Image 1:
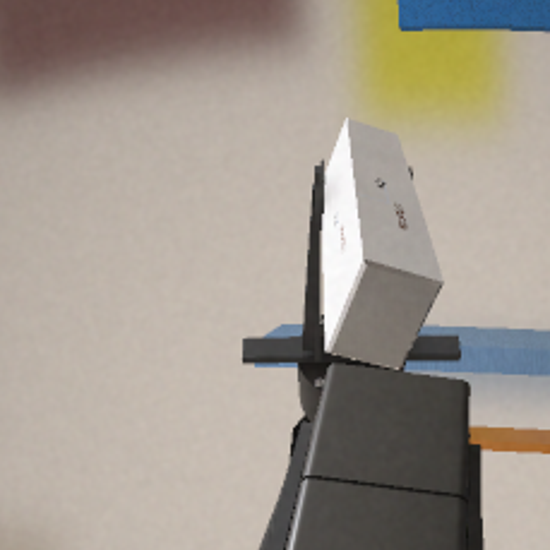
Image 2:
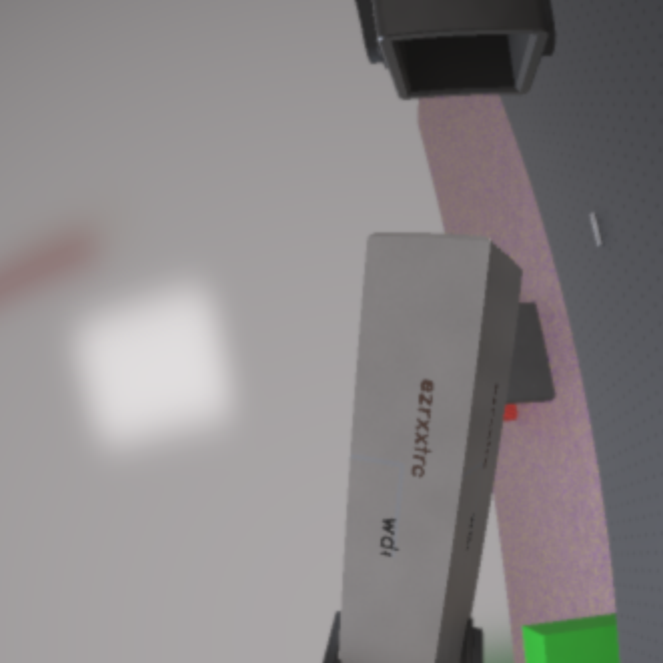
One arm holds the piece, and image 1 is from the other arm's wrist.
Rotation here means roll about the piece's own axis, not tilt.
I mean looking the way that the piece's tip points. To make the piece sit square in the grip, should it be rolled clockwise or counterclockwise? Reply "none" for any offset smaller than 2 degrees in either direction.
Clockwise
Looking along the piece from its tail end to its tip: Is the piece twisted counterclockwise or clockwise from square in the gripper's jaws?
Counterclockwise
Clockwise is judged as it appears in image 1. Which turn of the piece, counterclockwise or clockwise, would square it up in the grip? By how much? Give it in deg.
Counterclockwise, 18.0 degrees
